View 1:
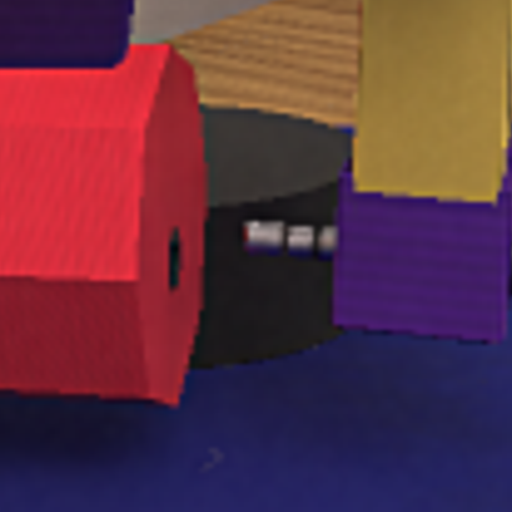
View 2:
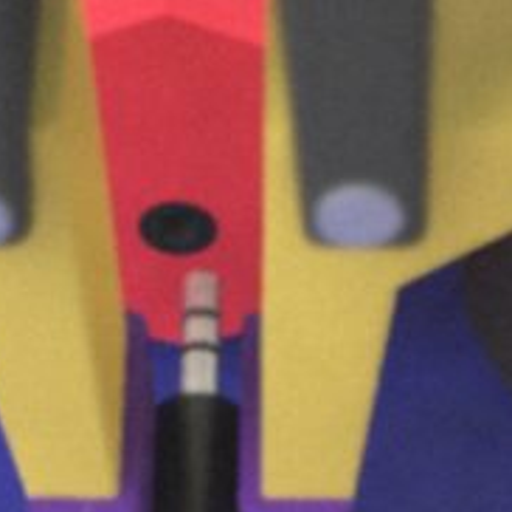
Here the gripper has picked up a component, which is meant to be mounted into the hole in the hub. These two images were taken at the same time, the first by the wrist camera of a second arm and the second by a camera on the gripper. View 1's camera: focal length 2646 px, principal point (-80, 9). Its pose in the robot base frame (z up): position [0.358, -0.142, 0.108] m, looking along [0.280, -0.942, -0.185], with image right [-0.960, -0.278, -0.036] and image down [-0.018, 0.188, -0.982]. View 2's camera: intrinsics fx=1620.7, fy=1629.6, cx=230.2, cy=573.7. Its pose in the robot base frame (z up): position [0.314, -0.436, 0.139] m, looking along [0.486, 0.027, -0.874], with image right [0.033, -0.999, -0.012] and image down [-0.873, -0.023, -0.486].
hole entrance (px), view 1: (174, 259)
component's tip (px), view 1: (244, 236)
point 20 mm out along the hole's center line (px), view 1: (352, 267)
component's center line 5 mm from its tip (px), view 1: (289, 241)
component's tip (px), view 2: (202, 278)
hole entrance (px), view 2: (177, 228)
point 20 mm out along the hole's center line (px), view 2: (166, 408)
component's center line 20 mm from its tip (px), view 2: (197, 477)
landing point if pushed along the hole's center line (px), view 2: (205, 212)
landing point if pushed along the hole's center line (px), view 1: (178, 234)
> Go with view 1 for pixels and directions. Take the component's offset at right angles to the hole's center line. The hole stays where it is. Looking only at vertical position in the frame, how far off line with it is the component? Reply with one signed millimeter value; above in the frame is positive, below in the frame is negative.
+3 mm
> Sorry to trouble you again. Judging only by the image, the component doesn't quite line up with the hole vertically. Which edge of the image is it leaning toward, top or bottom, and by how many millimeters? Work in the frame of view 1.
Top, 3 mm
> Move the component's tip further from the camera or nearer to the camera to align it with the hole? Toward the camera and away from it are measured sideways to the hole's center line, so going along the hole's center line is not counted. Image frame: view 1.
nearer
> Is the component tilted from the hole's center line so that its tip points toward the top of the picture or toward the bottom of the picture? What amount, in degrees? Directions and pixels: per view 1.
up, 3.1°
